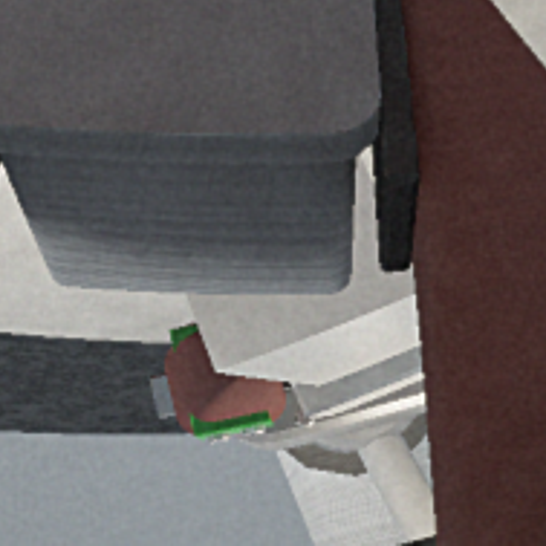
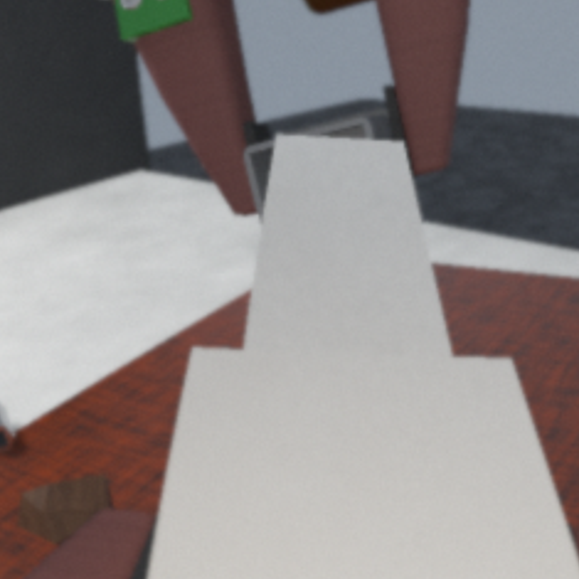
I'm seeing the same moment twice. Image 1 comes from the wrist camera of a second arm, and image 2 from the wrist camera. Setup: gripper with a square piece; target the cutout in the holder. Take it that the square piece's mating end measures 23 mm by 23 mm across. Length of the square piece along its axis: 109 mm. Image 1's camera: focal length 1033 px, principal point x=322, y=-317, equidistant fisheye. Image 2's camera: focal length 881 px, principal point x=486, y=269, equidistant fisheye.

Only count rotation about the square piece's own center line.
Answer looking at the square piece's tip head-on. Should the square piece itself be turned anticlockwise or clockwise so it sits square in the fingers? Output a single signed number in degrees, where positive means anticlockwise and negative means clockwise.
-7
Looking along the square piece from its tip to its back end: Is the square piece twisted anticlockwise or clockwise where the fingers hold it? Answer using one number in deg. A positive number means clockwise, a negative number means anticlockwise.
-7
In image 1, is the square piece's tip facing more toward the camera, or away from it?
Toward
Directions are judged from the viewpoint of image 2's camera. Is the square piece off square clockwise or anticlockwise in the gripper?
Clockwise
